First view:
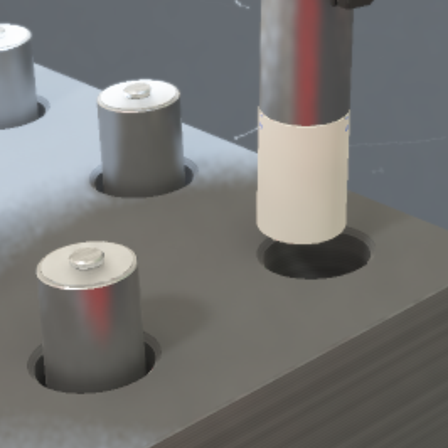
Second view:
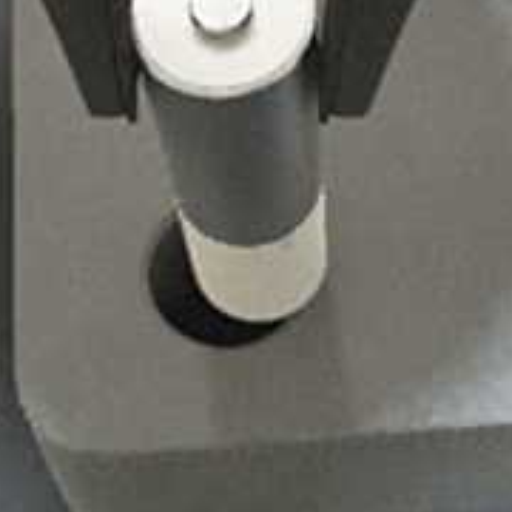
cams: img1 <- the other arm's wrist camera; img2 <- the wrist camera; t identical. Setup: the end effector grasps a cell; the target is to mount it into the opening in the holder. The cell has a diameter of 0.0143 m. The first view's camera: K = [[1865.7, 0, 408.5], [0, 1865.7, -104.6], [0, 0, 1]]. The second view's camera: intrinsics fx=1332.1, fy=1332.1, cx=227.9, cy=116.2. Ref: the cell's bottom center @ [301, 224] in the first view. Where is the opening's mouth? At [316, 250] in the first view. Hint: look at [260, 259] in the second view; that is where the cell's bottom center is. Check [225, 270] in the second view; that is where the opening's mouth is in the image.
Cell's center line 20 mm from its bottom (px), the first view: [304, 110]
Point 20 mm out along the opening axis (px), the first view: [311, 135]
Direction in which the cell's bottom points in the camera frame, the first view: [-0.04, 0.95, 0.32]
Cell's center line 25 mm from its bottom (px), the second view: [244, 157]
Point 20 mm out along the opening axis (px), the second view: [225, 191]
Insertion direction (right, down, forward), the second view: [0.00, 0.49, 0.87]
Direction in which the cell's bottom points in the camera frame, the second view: [0.08, 0.47, 0.88]
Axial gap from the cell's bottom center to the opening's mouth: 3.3 mm
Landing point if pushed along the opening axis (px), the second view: [259, 270]
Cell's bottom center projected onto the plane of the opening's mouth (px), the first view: [302, 242]
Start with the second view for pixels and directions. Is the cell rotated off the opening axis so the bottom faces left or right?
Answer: Right
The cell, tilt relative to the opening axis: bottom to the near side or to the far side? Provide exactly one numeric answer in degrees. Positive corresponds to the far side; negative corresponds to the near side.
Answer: 1
